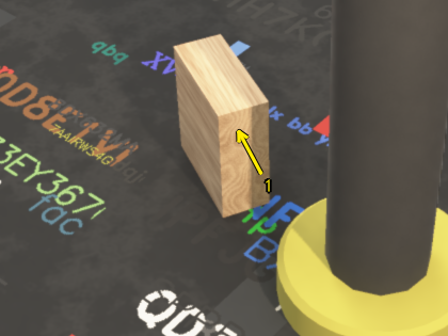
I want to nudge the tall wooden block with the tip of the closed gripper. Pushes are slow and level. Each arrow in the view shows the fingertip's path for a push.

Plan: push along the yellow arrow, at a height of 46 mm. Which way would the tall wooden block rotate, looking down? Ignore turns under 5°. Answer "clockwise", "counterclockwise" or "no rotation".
no rotation
